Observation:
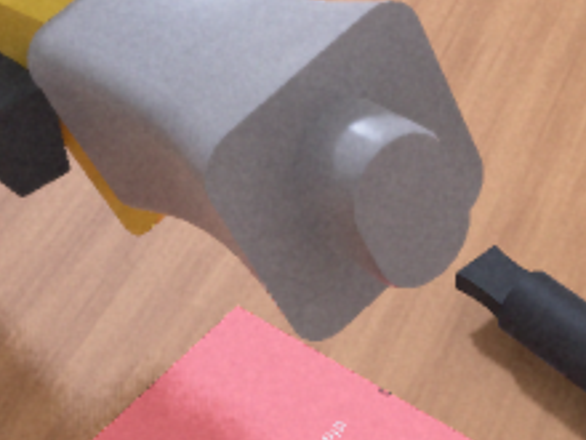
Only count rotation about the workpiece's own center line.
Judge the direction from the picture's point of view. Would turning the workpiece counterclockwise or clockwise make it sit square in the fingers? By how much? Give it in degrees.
Clockwise, 15°

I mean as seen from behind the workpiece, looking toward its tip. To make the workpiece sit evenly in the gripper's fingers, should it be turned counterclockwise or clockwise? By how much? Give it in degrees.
Counterclockwise, 15°
